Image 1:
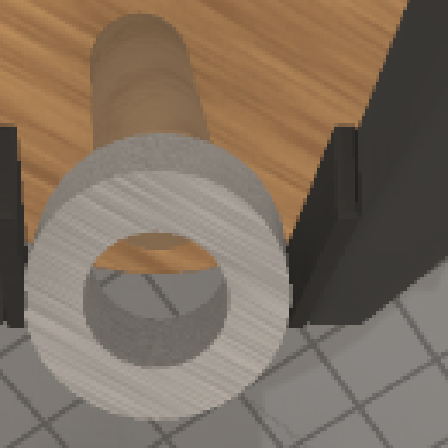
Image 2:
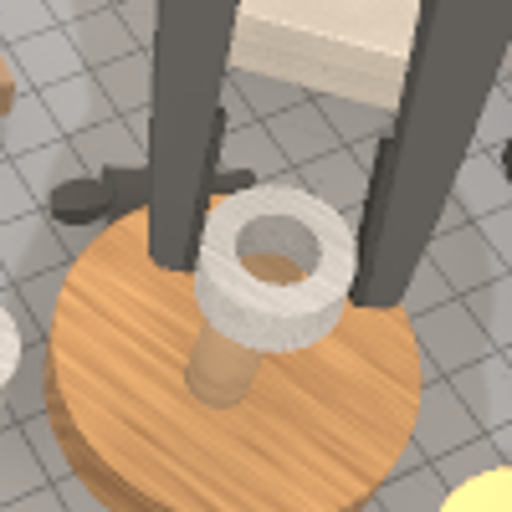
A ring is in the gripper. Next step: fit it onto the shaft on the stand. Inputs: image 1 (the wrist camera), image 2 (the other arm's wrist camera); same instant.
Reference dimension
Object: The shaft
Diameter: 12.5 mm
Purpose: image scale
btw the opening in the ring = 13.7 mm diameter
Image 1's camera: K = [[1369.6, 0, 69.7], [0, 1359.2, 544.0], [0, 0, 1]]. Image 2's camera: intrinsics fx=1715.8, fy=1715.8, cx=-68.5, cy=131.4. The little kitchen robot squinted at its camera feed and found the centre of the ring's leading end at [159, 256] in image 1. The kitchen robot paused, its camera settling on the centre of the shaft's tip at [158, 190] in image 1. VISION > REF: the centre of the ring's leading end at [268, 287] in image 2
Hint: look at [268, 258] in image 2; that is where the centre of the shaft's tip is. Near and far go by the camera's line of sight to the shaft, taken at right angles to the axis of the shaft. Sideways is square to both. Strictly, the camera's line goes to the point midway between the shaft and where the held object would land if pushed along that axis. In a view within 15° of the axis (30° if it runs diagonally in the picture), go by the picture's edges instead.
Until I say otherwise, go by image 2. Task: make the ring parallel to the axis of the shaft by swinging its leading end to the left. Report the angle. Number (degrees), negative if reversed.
5.2
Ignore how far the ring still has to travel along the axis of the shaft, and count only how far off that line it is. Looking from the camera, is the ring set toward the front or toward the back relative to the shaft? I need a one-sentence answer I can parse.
It is set toward the front.
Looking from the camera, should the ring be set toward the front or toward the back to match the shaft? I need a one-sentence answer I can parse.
It should be set toward the back.
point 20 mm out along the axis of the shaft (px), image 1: [170, 271]
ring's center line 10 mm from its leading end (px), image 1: [156, 295]
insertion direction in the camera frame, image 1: [0.00, -0.57, 0.82]
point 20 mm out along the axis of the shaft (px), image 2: [295, 194]
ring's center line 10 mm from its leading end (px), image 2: [276, 254]
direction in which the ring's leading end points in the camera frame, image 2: [0.03, 0.60, 0.80]
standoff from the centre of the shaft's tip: 1.2 mm
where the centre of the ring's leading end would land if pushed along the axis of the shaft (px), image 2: [267, 290]
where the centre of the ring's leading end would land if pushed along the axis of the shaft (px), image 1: [158, 251]
